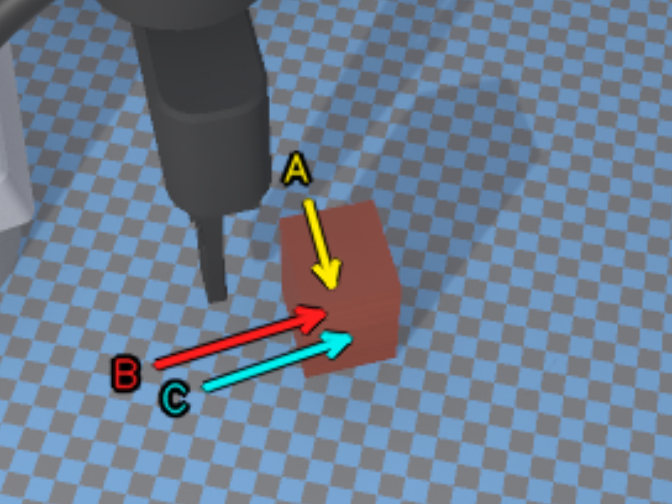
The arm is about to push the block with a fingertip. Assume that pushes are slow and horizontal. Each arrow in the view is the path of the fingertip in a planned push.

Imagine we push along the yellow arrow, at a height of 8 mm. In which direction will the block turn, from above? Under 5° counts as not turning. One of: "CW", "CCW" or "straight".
straight
